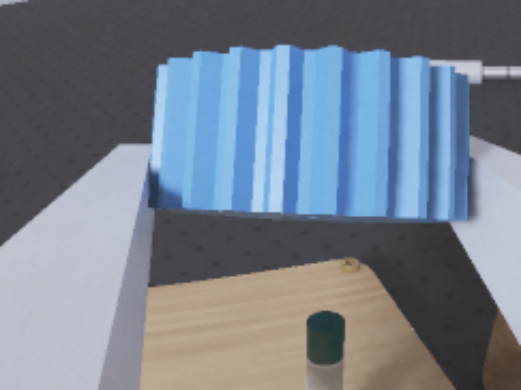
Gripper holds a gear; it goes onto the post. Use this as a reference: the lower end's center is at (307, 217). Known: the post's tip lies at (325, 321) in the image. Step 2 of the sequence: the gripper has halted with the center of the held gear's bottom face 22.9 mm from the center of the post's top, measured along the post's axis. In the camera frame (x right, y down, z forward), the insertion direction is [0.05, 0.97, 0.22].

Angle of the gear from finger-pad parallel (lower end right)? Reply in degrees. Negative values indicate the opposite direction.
-4.5
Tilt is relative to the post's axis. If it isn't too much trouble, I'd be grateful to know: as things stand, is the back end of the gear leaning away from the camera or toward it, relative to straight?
Away
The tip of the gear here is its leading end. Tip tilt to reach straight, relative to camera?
30.0° away from the camera.
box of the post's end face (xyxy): [306, 310, 345, 333]
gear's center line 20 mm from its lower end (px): (312, 100)
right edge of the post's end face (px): (345, 321)
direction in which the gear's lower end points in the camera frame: [-0.07, 0.96, -0.28]
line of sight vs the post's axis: 53.8 deg
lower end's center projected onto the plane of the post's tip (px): (307, 328)
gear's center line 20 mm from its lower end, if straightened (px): (305, 106)
